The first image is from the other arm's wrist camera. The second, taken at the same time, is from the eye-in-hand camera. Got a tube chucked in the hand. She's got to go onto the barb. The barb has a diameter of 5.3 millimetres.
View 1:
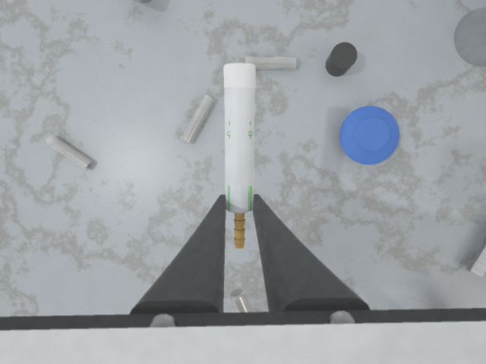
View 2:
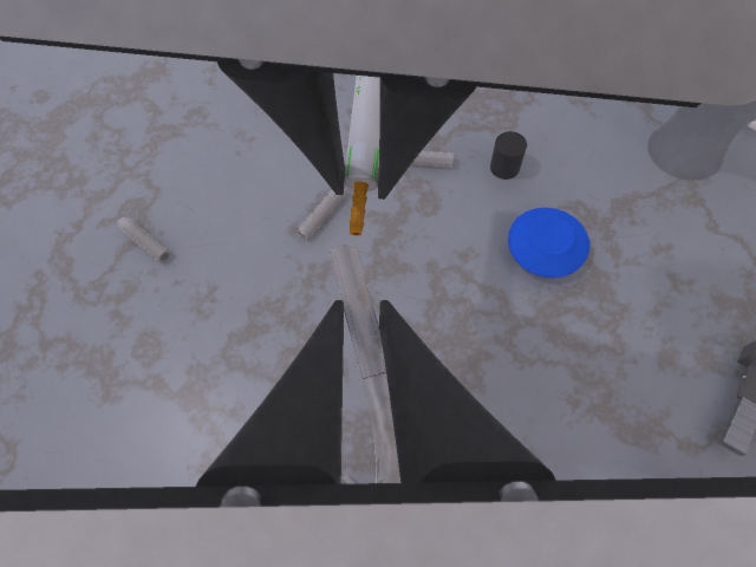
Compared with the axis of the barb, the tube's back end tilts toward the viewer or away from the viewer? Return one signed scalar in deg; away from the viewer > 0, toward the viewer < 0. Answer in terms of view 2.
-1.9

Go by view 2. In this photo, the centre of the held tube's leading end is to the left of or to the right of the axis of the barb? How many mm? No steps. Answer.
3.4 mm left

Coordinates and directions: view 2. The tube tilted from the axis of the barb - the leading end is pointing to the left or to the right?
Left

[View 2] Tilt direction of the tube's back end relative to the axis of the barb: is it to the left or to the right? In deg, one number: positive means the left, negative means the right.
-20.7

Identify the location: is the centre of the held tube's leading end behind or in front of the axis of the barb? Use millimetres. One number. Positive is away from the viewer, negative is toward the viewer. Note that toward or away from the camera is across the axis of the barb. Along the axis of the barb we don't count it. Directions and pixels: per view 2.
-19.4

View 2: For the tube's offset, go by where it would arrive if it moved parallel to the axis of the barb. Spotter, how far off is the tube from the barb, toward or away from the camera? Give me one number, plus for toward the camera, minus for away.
+19.4 mm

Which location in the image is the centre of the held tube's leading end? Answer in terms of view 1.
(236, 292)

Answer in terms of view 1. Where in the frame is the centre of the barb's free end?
(239, 246)

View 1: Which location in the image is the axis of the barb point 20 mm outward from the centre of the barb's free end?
(239, 285)

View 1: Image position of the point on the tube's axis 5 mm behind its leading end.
(240, 302)

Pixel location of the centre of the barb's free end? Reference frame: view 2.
(355, 233)

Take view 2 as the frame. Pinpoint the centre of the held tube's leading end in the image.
(343, 249)

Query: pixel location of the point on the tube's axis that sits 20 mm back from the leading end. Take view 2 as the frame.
(359, 312)

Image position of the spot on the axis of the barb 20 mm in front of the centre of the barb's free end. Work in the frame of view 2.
(349, 290)

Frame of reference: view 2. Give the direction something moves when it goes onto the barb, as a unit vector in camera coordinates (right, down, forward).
[0.10, -0.97, 0.23]

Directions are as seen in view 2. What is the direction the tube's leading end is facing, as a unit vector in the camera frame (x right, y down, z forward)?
[-0.26, -0.94, 0.23]

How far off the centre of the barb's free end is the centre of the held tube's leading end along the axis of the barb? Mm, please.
12.0 mm

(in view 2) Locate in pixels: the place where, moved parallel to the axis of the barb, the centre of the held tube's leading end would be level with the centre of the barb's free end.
(347, 212)

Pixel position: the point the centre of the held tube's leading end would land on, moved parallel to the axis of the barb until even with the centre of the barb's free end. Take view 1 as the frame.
(236, 266)

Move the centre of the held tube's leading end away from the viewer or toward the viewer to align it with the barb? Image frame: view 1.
Away

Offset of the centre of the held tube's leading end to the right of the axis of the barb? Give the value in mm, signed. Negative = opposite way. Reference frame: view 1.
-1.5

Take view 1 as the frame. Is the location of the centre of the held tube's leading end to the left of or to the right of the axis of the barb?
Left
